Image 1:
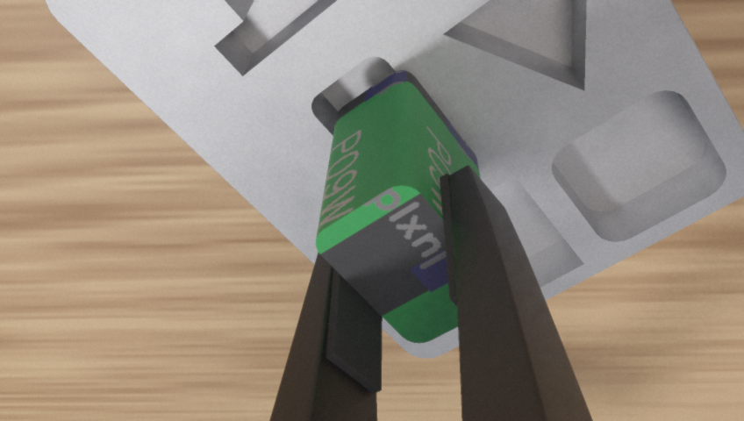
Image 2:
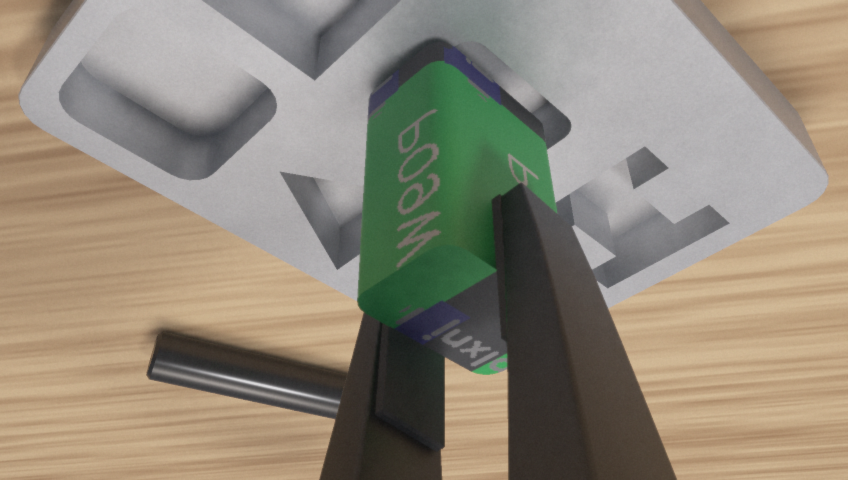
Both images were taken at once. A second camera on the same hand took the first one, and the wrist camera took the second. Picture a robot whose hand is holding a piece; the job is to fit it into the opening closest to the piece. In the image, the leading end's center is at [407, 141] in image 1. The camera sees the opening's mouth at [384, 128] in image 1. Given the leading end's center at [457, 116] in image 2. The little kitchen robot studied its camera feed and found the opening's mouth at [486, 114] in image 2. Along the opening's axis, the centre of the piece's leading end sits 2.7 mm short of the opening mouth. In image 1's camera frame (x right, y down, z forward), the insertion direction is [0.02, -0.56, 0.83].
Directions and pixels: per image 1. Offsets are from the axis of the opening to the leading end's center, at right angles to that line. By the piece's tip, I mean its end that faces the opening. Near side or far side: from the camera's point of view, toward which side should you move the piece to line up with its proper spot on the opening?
Near side
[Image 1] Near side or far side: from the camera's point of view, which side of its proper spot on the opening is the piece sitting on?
Far side
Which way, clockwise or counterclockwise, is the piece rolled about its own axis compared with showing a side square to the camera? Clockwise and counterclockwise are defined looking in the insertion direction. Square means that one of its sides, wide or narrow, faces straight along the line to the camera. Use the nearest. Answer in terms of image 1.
counterclockwise
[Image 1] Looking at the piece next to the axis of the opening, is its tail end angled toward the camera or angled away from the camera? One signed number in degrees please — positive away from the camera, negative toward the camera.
0
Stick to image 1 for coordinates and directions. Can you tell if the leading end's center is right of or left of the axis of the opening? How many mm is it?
6.8 mm right
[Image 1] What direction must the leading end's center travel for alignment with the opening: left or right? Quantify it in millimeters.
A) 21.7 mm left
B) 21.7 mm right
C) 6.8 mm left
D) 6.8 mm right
C
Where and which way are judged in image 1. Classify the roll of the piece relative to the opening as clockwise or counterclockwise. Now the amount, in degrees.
1 deg clockwise
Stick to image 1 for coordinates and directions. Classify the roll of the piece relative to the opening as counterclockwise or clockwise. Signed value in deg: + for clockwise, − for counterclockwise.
1
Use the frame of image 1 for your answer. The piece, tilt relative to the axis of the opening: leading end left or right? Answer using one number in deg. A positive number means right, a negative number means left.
0
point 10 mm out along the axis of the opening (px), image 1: [383, 145]
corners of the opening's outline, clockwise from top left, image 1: [304, 104], [377, 49], [461, 151], [389, 197]
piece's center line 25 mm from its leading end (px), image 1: [409, 187]
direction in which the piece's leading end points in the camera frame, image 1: [0.03, -0.56, 0.83]
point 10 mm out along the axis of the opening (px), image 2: [488, 141]
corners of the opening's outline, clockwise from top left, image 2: [390, 100], [470, 33], [579, 127], [500, 182]
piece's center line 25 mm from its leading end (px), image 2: [461, 190]
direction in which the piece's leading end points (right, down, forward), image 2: [-0.01, -0.75, 0.66]
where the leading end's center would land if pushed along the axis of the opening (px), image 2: [457, 108]
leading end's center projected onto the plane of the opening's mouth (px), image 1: [407, 136]
